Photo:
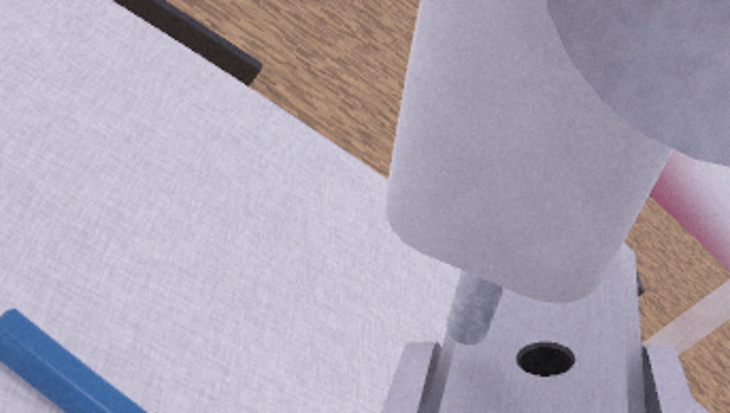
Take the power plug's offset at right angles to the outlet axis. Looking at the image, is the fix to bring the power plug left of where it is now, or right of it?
The fix is to bring it right.
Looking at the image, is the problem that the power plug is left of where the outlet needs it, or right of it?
It's left of it.
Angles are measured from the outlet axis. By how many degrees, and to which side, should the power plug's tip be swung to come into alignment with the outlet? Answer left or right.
13.7 degrees, right
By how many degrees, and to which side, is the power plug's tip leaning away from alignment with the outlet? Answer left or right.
13.7 degrees, left
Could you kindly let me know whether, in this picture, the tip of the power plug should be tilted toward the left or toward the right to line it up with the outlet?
The tip should be tilted toward the right.
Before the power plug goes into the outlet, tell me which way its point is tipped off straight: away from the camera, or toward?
Away
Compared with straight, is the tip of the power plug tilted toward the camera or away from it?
The tip is tilted 22.2° away from the camera.
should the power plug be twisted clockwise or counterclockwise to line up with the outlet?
counterclockwise
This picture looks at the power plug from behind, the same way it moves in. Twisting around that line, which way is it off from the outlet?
Clockwise.
